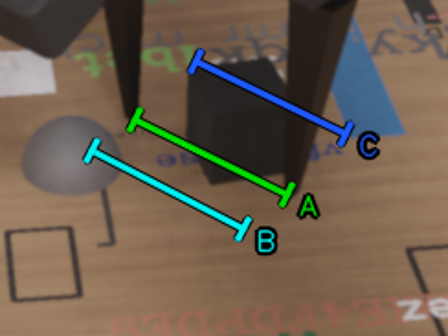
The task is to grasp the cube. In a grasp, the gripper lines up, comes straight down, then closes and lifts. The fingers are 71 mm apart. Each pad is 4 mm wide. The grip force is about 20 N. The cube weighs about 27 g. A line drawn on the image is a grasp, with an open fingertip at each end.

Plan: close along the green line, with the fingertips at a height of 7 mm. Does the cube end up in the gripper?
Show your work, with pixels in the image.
Open fingertips: (135, 119) and (287, 194)
Way in: clear.
The fingers overlap it by 24 mm from their tips.
They meet a corner or a slope.
That's too steep for friction to hold.
Answer: No.
